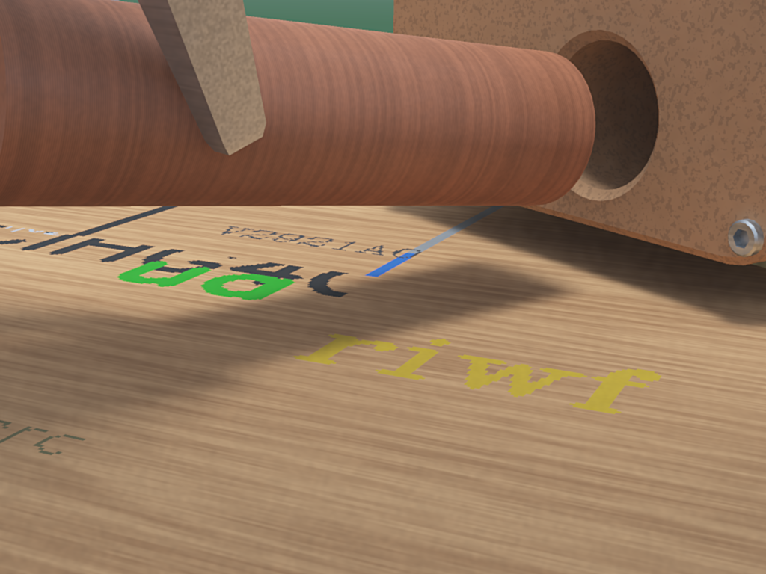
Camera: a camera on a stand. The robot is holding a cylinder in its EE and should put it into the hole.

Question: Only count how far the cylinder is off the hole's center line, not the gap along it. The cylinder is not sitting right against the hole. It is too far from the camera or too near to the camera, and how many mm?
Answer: Too far from the camera, by 0.7 mm.
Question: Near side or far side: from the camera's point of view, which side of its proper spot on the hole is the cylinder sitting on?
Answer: Far side
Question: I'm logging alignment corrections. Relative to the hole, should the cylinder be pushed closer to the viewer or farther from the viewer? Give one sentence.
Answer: It should be pushed closer to the viewer.
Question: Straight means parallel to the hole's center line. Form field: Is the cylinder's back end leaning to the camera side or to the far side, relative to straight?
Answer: The back end leans 6° to the camera side.
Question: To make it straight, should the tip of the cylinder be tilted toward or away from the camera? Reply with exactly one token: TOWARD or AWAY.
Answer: TOWARD
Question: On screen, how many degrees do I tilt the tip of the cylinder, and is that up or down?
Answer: 6°, up
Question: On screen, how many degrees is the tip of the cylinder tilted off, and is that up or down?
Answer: 6°, down
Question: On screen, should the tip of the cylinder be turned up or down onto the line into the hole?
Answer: up
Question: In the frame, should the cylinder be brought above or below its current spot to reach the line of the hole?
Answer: Above
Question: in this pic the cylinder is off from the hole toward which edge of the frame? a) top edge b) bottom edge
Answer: b
